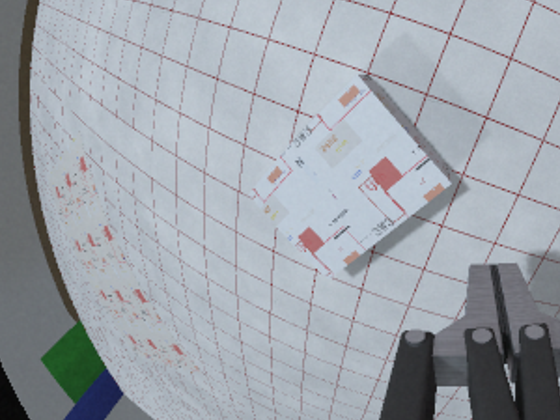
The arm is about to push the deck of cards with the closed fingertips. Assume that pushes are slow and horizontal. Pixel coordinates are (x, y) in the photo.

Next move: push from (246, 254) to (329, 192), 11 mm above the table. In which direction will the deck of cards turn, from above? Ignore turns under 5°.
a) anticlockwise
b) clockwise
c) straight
c

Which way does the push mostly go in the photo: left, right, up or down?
right
